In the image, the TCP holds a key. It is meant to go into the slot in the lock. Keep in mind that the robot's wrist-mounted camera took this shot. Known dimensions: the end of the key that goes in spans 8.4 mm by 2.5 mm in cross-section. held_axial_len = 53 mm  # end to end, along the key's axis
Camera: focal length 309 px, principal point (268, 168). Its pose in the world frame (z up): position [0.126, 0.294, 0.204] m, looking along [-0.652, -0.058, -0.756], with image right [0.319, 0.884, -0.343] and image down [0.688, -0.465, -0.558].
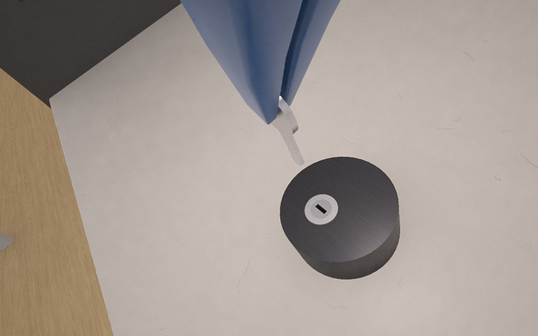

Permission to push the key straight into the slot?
Yes. It's lined up and straight, so push it straight in.
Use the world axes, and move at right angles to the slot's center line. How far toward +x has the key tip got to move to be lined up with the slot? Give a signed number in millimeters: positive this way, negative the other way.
0.0
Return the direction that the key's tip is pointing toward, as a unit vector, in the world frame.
[0.00, 0.00, -1.00]
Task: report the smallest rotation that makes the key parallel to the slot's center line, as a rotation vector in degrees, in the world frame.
[0, 0, 0]
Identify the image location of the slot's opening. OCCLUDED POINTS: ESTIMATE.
(321, 208)
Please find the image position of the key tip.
(299, 163)
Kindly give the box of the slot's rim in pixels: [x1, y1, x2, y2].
[315, 203, 327, 214]
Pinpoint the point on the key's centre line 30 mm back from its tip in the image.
(282, 126)
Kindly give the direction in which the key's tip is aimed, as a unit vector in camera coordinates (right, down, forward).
[0.34, 0.56, 0.76]
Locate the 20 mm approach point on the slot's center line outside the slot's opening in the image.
(314, 194)
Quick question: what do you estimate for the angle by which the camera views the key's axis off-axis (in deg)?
39°
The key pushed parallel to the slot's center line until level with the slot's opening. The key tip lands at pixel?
(321, 208)
